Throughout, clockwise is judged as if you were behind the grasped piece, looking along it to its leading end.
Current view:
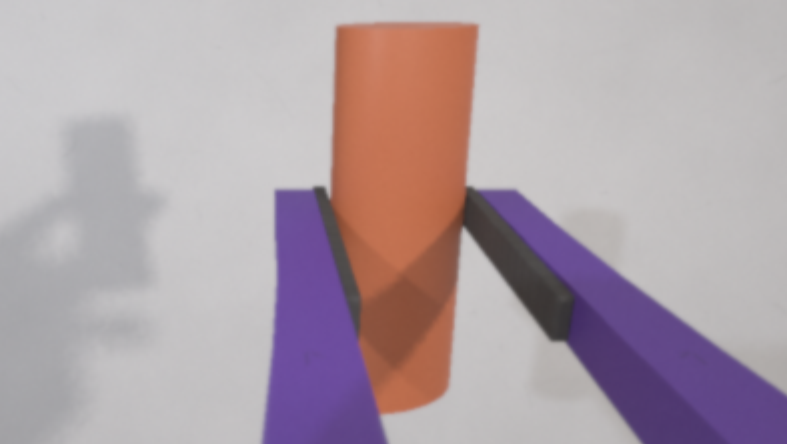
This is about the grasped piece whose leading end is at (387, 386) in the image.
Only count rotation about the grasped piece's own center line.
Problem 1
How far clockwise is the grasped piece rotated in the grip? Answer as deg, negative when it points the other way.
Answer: -17.9
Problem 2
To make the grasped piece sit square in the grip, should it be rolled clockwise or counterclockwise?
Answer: Clockwise
